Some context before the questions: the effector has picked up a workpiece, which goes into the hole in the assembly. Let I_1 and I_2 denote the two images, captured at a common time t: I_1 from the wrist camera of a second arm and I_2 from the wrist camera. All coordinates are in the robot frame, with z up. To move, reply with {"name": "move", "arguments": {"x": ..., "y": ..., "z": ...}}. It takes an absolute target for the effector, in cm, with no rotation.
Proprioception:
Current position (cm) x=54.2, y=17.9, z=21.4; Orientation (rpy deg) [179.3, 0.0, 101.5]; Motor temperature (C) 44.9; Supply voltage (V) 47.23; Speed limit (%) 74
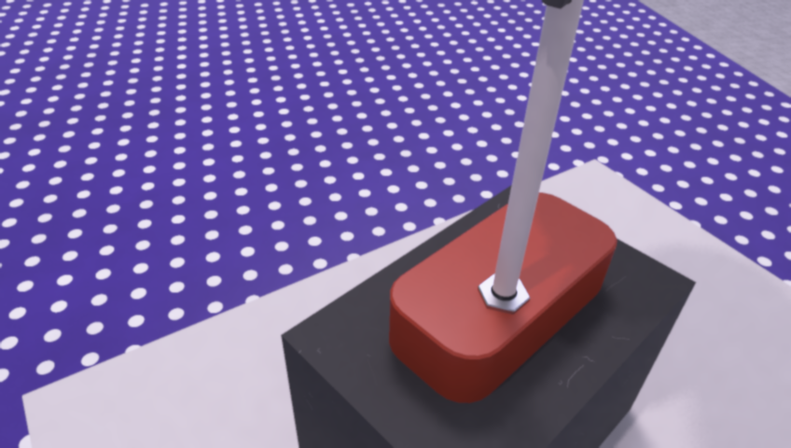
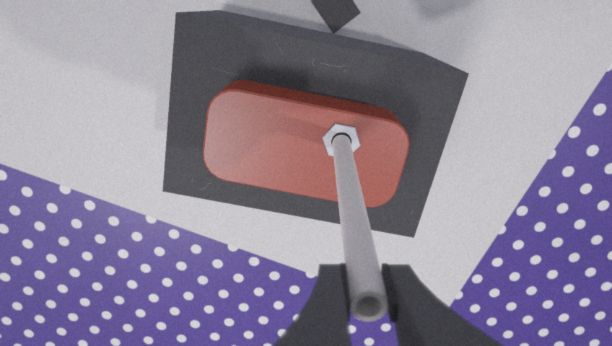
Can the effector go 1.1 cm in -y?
{"name": "move", "arguments": {"x": 54.2, "y": 16.8, "z": 21.4}}
